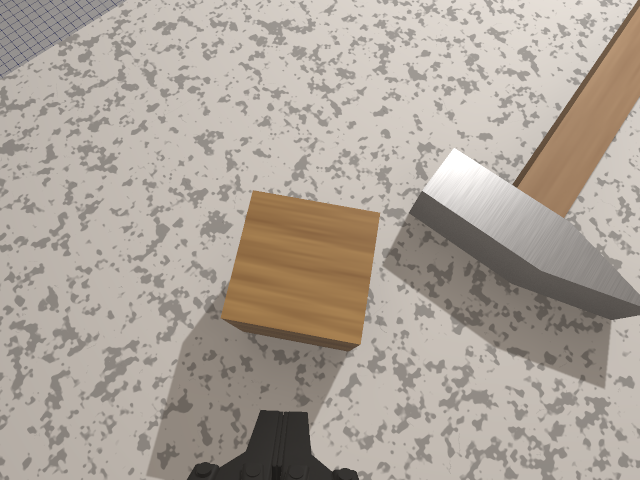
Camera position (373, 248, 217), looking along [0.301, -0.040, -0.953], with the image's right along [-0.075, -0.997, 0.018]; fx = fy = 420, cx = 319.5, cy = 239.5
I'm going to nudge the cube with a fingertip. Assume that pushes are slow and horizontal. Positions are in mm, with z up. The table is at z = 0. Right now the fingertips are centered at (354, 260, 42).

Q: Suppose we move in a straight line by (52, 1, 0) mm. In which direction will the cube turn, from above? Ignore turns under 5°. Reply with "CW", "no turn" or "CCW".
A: CW

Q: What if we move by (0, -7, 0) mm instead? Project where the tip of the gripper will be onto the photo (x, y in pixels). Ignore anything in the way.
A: (301, 427)
